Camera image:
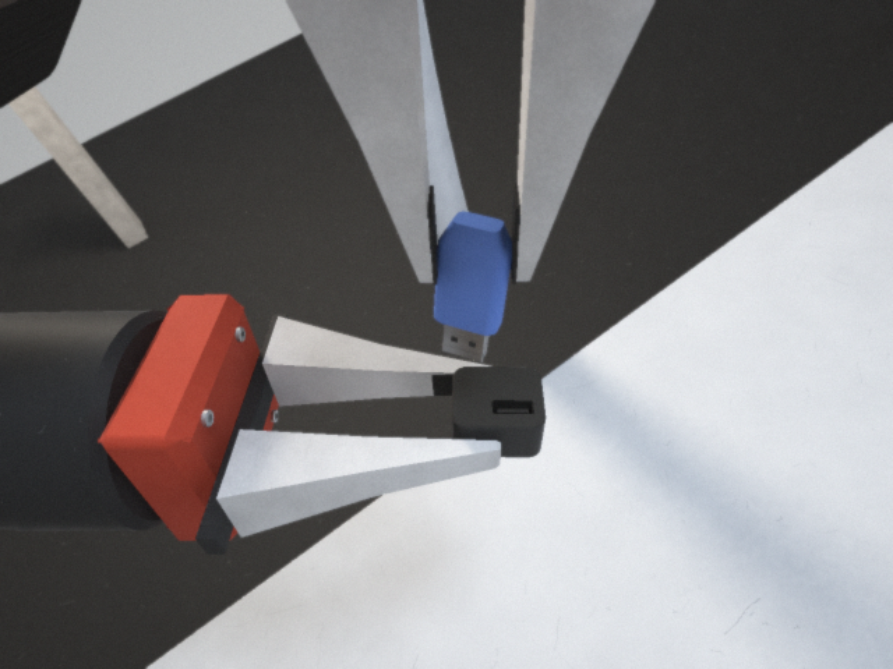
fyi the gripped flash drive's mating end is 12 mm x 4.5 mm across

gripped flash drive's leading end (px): (464, 352)
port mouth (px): (512, 407)
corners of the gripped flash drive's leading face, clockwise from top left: (447, 341), (486, 353), (481, 363), (441, 351)
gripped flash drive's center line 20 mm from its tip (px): (470, 295)
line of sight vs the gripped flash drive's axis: 48°
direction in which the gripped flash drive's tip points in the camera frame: [-0.06, 0.76, 0.65]
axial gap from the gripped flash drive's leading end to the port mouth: 22.2 mm
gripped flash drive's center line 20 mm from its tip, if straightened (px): (464, 299)
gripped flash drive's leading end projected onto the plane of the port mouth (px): (464, 400)
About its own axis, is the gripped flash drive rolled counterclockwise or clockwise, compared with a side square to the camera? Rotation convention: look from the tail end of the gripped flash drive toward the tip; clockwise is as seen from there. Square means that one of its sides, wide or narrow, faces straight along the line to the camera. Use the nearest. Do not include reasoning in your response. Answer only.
clockwise
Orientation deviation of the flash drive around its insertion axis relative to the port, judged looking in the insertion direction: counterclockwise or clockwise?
clockwise
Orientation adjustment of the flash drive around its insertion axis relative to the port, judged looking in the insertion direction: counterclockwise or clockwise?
counterclockwise
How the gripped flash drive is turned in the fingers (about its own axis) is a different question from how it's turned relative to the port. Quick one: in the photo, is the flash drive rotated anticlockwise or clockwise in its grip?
It's rotated clockwise in its grip.
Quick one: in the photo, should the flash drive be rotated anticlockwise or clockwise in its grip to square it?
It should be rotated anticlockwise in its grip.
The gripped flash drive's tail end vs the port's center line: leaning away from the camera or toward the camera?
away
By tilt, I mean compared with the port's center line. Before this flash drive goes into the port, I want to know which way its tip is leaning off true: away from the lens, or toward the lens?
Toward the lens
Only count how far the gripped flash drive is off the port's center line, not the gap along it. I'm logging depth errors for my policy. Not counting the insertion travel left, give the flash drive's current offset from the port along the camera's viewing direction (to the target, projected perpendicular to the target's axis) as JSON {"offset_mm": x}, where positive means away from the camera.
{"offset_mm": 1.2}
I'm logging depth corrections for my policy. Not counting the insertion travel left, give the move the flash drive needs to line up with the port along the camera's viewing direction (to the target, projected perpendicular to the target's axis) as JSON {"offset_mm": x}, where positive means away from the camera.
{"offset_mm": -1.2}
